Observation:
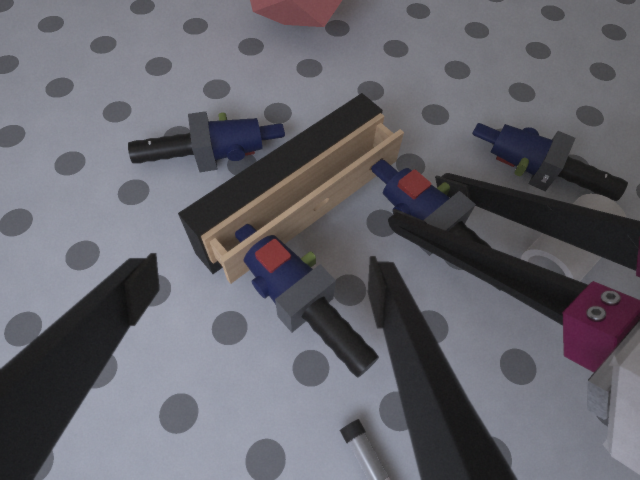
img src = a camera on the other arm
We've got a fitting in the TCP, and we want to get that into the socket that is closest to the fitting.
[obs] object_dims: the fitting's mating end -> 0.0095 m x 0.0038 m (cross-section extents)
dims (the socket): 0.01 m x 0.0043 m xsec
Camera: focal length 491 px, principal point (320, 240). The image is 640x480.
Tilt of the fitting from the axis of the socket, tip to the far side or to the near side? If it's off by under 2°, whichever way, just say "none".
none
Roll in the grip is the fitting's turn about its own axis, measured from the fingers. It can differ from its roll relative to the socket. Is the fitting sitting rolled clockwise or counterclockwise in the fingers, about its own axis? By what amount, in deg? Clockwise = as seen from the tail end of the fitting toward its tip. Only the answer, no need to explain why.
0°
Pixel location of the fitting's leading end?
(376, 164)
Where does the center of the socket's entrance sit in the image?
(376, 164)
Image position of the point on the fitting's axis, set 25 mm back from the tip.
(411, 195)
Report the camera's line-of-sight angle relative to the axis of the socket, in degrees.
69
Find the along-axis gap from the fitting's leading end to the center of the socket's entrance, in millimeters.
0
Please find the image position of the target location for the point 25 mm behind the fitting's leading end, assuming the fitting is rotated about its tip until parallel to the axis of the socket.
(411, 195)
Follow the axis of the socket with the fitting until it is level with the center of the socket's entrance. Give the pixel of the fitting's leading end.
(376, 164)
